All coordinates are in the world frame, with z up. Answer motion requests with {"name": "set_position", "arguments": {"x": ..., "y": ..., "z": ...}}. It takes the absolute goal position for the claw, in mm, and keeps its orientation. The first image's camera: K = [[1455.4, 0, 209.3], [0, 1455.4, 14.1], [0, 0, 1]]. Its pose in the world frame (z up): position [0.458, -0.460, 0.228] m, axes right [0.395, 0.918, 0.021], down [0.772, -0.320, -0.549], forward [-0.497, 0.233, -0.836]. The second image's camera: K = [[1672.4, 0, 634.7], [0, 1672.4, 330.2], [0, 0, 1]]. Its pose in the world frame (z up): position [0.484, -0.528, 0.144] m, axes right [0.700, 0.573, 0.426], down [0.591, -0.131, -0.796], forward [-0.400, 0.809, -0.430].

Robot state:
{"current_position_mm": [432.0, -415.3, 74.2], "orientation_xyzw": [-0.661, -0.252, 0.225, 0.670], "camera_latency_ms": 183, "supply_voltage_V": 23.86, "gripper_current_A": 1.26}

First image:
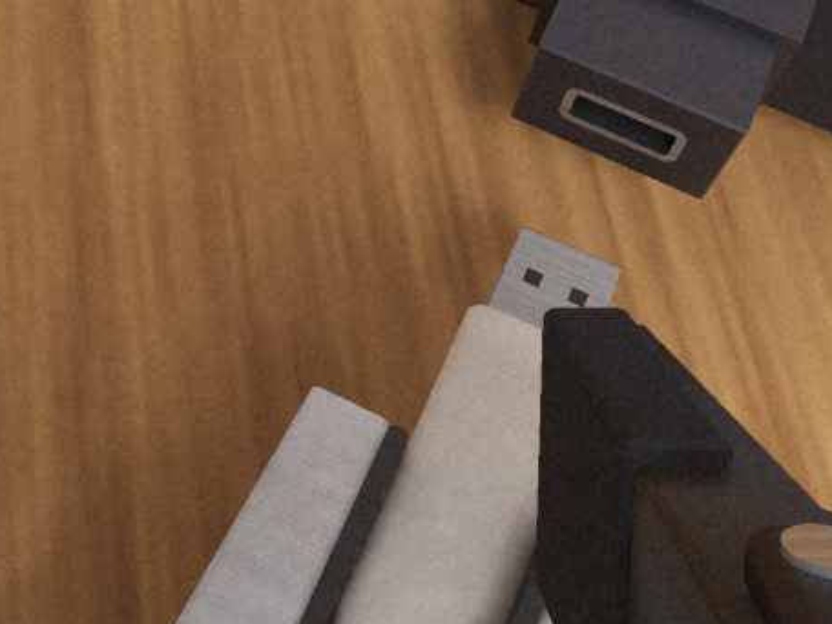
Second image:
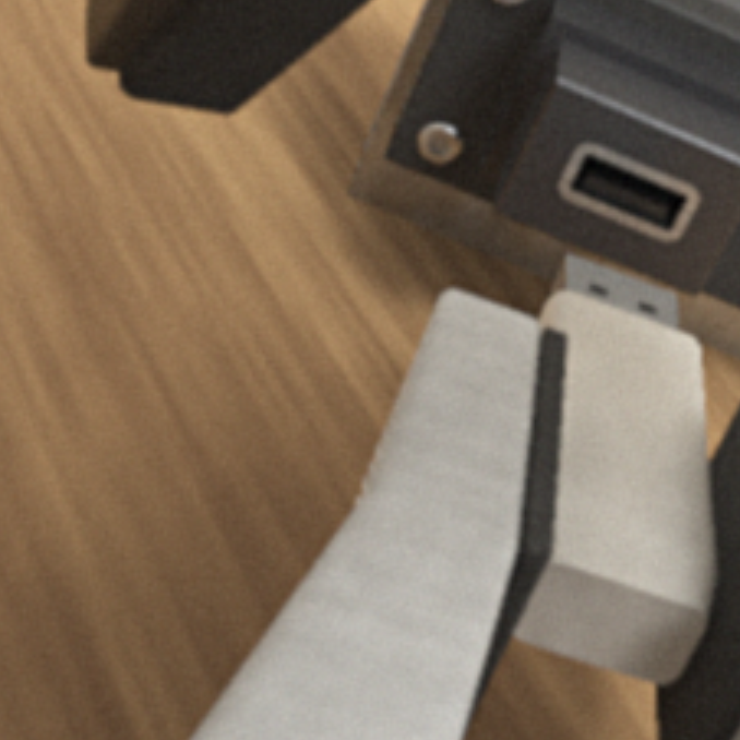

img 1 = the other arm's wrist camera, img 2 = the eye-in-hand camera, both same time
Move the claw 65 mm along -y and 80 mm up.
{"name": "set_position", "arguments": {"x": 432.0, "y": -480.3, "z": 154.2}}
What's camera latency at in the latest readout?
183 ms
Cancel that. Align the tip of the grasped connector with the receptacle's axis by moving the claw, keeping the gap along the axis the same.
{"name": "set_position", "arguments": {"x": 431.8, "y": -415.4, "z": 78.0}}
